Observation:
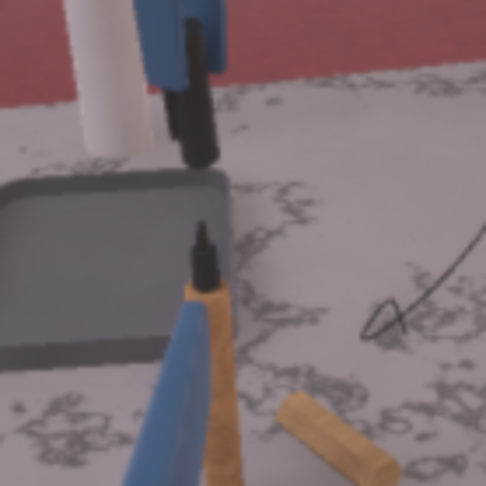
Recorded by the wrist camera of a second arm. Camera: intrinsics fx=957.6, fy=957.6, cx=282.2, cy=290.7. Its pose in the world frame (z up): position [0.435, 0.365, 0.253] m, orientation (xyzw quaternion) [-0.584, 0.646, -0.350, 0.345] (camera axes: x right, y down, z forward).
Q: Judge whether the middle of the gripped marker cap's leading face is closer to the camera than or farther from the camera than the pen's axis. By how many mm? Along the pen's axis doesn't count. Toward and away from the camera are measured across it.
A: Can't tell exactly from this view: somewhere between 4.0 mm closer and 6.0 mm farther. A closer look or another angle would help.
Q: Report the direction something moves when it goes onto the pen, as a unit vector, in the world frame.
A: [0.00, 0.00, -1.00]
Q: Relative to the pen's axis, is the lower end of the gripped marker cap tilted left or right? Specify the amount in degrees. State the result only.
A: 3 deg right
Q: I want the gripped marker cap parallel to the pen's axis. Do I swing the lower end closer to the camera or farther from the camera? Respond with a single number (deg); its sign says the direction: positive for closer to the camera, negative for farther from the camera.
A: 12
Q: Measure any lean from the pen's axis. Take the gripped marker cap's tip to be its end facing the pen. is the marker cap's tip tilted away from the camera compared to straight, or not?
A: yes
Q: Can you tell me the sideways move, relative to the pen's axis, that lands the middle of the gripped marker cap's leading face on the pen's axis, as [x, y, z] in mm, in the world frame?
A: [-3.5, 1.6, 0.0]
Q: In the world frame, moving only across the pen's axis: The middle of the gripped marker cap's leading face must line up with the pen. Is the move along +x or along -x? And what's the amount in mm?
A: Hard to tell from this view: probably between 11.0 mm -x and 0.0 mm. I'd look again from closer, or from another side.
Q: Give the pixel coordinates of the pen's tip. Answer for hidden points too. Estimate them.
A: [201, 222]
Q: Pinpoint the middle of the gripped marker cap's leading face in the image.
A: [201, 158]
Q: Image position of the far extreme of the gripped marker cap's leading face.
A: [199, 147]
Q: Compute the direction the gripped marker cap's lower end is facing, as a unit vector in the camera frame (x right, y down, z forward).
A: [0.07, 0.73, 0.68]
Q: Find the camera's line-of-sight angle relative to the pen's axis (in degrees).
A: 63
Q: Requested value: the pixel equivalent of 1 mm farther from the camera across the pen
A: 1.5
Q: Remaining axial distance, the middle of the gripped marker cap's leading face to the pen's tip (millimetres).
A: 19.9 mm
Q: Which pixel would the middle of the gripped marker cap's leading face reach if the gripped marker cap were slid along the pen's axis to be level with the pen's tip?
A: [206, 217]
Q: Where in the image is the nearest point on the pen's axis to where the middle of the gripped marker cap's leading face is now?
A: [195, 163]
